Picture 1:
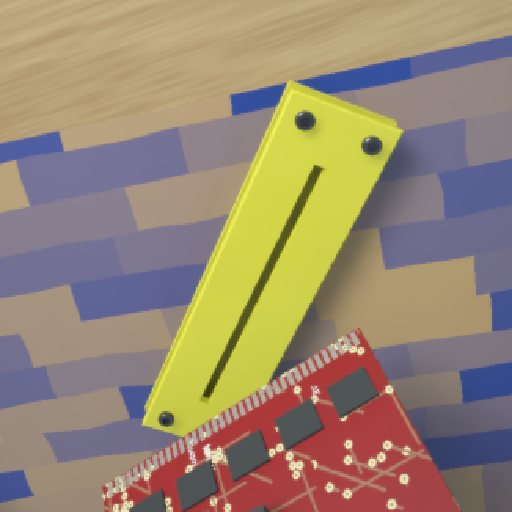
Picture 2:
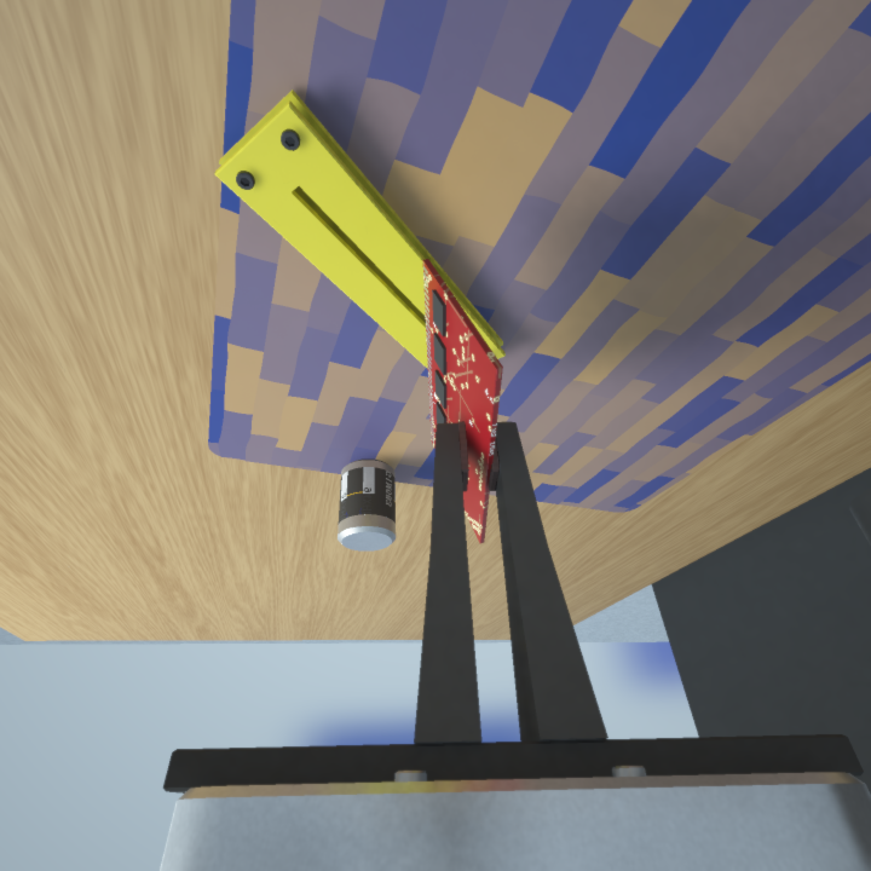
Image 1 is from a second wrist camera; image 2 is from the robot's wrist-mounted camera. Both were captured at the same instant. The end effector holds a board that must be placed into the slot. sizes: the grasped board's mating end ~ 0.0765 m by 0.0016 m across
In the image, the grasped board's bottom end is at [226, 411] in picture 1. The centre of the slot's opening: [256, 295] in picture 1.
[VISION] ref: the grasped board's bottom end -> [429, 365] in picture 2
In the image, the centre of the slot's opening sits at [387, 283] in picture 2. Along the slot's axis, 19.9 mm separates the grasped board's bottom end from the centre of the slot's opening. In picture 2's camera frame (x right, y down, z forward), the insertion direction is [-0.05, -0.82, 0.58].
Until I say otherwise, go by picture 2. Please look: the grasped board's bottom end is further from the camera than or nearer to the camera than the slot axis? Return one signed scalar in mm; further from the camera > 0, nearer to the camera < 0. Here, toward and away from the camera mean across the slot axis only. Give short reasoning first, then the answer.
Picture 2: leading end at [429, 365], slot at [387, 283]
Picture 1: leading end at [226, 411], slot at [256, 295]
Let g be the gap along the axis, d the offset away from picture 2's camera, and s the offset to the right in picture 2
s ≈ 12.5 mm
In picture 2 it looks 25.5 mm out along the axis: 0.63 g + 0.78 d - 0.05 s = 25.5
In picture 1 it looks -9.2 mm across the axis (right is positive): -0.87 d + 0.49 s = -9.2
Solving: g = 19.7 mm, d = 17.6 mm
=> 17.6

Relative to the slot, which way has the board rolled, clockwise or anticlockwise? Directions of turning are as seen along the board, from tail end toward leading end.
Clockwise

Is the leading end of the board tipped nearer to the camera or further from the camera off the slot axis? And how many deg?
7° further
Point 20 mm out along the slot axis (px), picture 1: [260, 345]
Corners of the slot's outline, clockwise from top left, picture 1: [313, 165], [325, 170], [209, 403], [199, 400]
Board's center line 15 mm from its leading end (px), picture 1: [243, 467]
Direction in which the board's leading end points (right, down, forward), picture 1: [-0.23, -0.55, 0.80]
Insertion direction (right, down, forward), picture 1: [0.03, -0.41, 0.91]
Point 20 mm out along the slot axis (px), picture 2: [388, 327]
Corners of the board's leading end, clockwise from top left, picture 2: [422, 265], [428, 263], [434, 436], [430, 438]
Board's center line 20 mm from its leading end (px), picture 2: [452, 407]
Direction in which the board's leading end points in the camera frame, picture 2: [-0.34, -0.70, 0.63]
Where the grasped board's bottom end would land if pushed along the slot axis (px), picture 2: [426, 323]
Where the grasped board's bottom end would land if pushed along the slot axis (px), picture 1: [227, 357]

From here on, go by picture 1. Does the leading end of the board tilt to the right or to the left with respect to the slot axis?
Left
